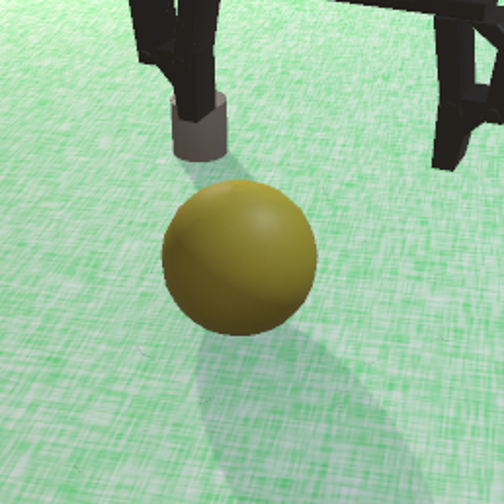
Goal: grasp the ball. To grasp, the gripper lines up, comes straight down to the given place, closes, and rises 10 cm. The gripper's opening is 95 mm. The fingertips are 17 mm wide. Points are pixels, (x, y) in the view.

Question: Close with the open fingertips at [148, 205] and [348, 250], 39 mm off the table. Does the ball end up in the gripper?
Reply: Yes.
